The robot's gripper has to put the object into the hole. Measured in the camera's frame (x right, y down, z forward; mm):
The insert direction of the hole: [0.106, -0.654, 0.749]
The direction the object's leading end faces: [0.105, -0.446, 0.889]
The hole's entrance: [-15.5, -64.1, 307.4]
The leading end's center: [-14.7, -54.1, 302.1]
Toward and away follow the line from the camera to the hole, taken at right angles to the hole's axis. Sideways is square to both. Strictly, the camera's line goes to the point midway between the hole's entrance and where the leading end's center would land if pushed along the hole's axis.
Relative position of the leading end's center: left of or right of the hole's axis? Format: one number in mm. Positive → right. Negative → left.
3.0
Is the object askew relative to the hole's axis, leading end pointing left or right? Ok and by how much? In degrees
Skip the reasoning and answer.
4° right
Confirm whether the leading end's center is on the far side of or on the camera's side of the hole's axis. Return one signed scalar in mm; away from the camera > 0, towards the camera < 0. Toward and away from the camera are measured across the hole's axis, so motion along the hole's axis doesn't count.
3.5
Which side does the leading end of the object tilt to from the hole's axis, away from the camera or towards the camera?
away
